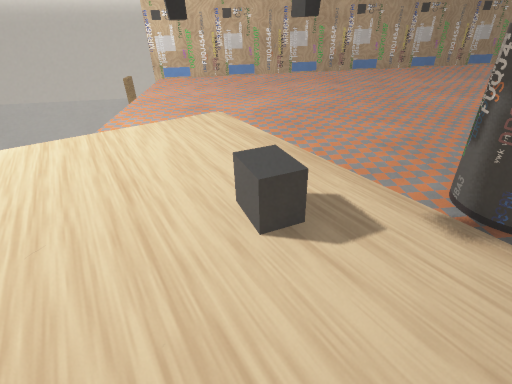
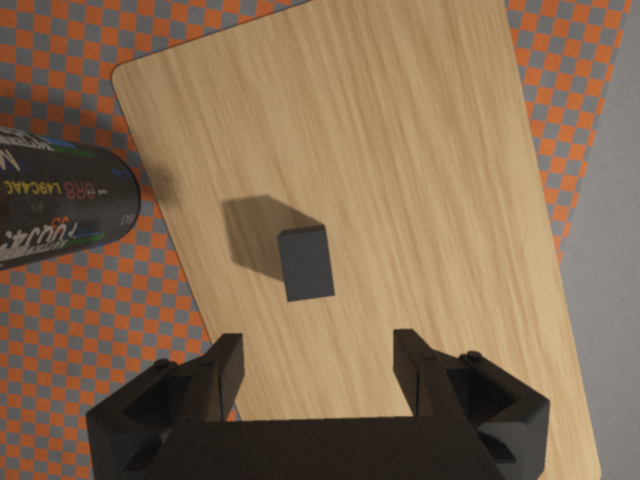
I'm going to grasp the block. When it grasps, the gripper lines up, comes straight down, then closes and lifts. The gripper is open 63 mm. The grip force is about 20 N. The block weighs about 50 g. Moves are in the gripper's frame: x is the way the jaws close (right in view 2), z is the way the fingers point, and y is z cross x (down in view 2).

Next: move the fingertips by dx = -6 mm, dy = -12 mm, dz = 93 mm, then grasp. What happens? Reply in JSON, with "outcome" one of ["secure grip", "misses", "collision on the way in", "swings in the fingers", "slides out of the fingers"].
{"outcome": "secure grip"}

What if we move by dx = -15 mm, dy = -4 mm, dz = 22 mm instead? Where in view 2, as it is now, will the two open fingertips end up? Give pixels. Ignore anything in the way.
(221, 325) and (350, 322)

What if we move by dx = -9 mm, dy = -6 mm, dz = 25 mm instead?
(237, 317) and (363, 314)

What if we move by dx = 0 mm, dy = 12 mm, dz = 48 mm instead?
(263, 332) and (372, 329)

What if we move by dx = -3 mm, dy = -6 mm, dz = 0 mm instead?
(234, 340) and (384, 336)
